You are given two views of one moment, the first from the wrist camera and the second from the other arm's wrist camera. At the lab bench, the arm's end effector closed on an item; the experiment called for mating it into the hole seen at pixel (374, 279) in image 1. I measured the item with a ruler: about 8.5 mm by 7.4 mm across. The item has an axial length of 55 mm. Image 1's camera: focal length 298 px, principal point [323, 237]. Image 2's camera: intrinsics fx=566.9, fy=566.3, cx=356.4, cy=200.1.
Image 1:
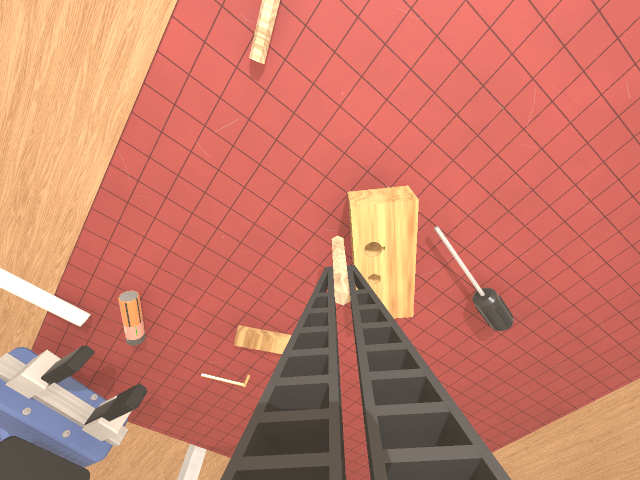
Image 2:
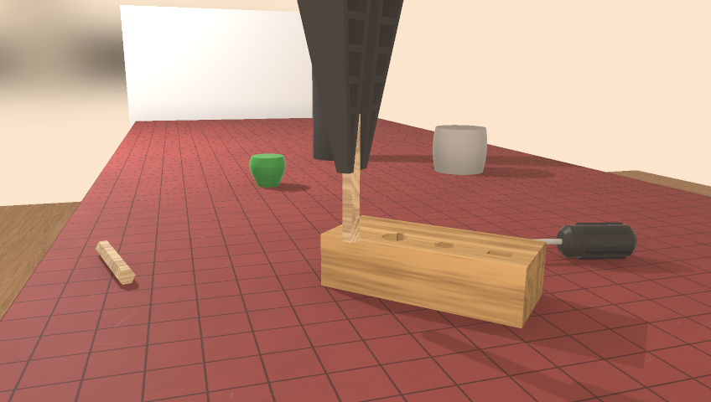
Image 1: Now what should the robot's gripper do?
Shift the item 19.5 mm to the right and 37.2 mm further from the camera. Then slide it straight in.
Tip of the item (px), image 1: [337, 241]
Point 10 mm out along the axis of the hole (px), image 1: [376, 288]
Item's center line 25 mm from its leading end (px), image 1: [339, 263]
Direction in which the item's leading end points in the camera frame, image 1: [0.00, -0.49, 0.87]
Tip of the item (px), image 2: [350, 240]
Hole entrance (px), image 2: [444, 244]
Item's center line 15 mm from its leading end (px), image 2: [351, 206]
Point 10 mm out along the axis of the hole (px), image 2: [445, 223]
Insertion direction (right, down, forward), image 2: [-0.01, 0.97, 0.22]
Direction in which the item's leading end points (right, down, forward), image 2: [-0.01, 0.97, 0.22]
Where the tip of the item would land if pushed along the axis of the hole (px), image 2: [350, 246]
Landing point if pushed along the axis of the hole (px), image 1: [337, 239]
